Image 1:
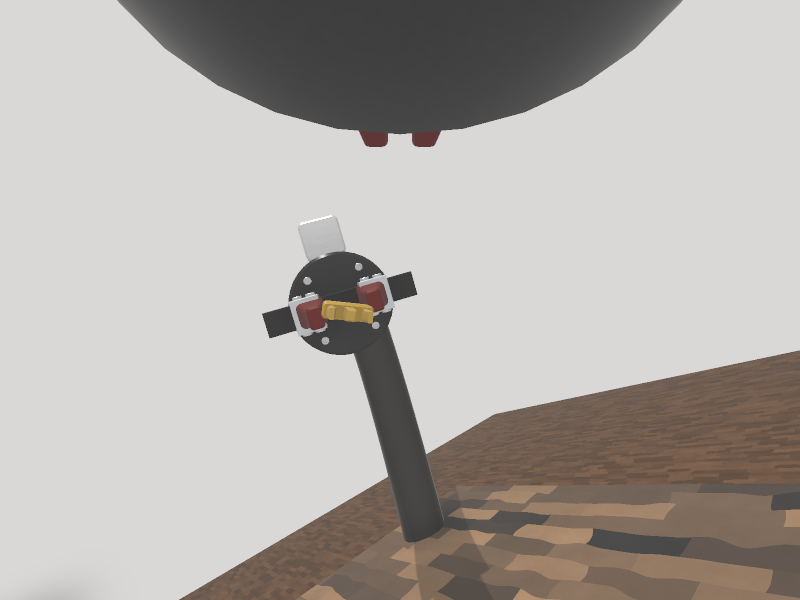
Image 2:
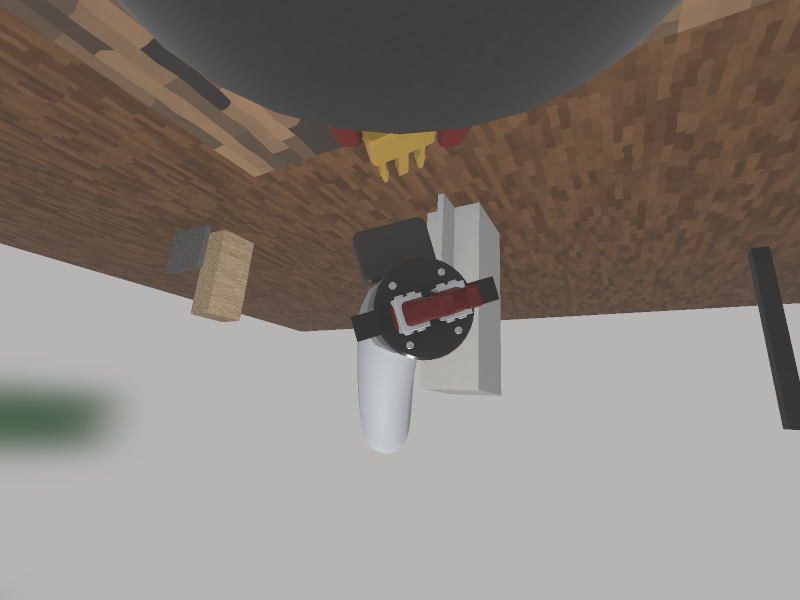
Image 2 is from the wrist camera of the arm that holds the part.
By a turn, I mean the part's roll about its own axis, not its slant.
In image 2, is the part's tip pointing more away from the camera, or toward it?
Away

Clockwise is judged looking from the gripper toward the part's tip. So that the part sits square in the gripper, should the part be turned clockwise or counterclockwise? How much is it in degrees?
22° clockwise

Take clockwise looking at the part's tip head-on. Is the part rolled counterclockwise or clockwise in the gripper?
Clockwise

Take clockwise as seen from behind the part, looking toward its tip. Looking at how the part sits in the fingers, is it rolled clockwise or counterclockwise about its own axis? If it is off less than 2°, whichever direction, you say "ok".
Counterclockwise
